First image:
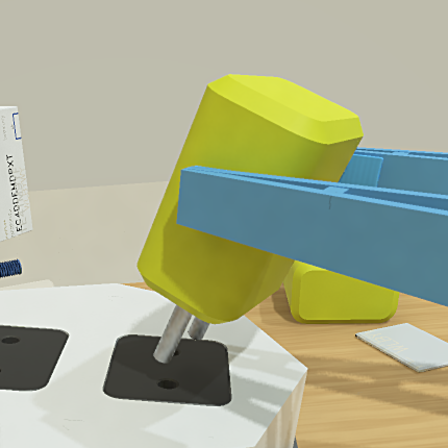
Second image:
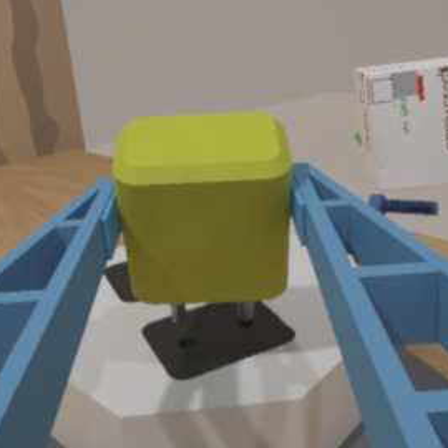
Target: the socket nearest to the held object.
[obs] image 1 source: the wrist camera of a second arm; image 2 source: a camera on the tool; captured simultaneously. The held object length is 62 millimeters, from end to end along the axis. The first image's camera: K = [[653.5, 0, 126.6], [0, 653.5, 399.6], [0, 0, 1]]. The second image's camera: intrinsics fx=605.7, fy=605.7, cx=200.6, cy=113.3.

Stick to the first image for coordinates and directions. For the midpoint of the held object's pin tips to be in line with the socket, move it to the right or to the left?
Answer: Left
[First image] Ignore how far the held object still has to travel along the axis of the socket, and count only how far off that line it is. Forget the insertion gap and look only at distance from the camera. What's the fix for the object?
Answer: Move it away from the camera.
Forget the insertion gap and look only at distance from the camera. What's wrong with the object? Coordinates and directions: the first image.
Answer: Too close to the camera.
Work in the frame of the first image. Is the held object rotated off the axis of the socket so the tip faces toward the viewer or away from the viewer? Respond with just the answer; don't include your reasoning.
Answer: Away
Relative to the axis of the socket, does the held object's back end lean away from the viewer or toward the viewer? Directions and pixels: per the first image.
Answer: Toward
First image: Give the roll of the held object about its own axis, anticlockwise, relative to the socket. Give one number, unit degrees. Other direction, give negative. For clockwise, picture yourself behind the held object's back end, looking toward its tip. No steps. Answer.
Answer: -25
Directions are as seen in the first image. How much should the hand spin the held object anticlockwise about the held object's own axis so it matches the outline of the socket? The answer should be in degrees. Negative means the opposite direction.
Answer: 25
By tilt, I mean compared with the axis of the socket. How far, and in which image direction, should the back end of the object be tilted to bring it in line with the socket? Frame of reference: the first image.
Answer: 18° to the left
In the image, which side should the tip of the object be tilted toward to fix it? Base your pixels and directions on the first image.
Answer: Right
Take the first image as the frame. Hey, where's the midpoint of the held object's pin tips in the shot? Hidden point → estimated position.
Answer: (178, 347)
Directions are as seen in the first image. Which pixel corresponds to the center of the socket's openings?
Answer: (169, 366)
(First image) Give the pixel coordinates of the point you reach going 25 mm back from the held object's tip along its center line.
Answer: (220, 260)
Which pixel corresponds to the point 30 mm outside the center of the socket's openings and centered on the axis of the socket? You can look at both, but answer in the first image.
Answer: (178, 252)
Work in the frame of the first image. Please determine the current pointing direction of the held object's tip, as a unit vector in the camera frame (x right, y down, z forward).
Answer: [-0.34, 0.75, 0.57]
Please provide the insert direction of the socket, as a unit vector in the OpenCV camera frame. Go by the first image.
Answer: [-0.04, 0.87, 0.48]
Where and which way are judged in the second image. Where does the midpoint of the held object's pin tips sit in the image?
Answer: (212, 317)
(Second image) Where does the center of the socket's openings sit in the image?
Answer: (216, 331)
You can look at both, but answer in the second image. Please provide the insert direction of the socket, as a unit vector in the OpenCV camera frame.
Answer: [0.09, 0.97, 0.23]
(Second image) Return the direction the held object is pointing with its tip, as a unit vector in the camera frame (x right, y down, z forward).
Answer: [0.05, 0.85, 0.53]
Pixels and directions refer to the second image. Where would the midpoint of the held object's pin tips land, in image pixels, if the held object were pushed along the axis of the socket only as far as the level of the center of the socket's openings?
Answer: (214, 337)
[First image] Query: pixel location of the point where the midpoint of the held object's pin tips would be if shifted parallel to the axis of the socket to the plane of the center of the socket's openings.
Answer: (176, 369)
